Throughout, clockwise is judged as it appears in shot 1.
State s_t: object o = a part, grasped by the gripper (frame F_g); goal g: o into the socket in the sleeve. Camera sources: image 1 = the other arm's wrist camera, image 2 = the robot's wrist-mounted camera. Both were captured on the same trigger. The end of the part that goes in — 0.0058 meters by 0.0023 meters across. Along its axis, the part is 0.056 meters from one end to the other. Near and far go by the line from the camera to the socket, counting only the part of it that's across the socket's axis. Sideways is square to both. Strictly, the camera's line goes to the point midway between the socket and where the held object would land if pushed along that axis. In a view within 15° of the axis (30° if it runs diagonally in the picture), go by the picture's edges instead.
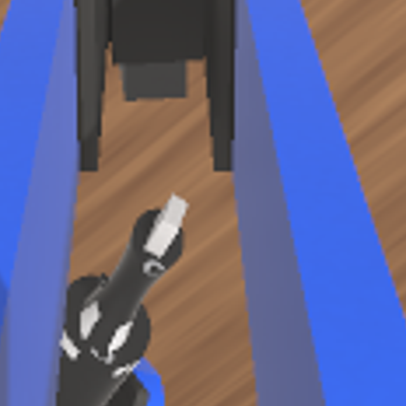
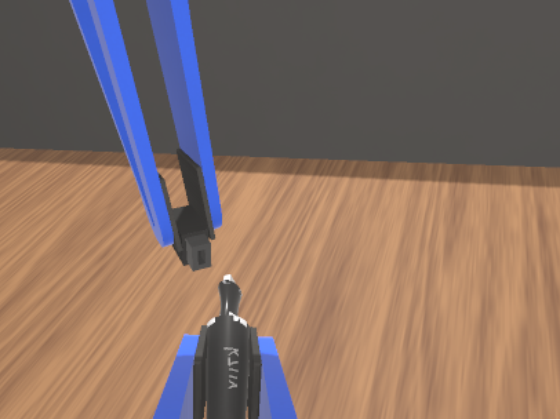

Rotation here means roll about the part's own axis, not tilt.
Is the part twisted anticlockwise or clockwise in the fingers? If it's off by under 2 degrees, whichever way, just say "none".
Clockwise
